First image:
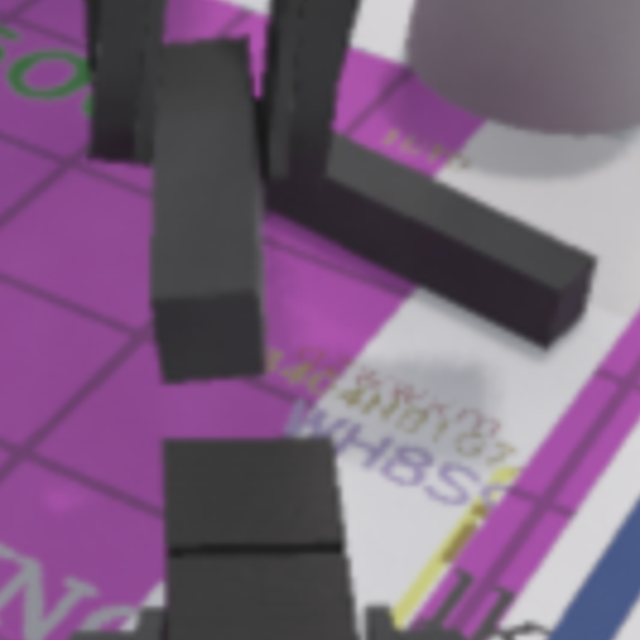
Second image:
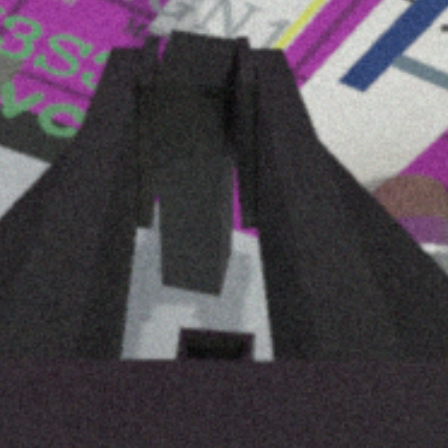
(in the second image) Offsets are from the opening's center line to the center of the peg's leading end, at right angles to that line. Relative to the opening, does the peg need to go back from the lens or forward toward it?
Forward toward the lens, 0.9 mm.
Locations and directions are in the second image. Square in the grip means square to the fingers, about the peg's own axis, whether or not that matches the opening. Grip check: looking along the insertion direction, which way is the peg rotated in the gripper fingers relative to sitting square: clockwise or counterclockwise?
Clockwise
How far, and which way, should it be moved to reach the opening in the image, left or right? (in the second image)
2.3 mm right
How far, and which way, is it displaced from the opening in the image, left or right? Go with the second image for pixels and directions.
2.3 mm left
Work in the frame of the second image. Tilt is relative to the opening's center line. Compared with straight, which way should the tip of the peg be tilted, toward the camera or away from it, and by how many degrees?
Toward the camera, 2°
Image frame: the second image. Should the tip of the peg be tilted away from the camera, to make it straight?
No
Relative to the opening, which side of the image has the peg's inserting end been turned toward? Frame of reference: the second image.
Left
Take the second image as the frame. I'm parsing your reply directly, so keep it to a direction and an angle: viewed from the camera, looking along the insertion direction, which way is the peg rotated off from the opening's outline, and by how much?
clockwise 6°
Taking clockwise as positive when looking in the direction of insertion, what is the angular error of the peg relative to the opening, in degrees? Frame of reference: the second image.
6°
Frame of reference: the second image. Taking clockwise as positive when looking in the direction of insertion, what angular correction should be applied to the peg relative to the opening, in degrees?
-6°
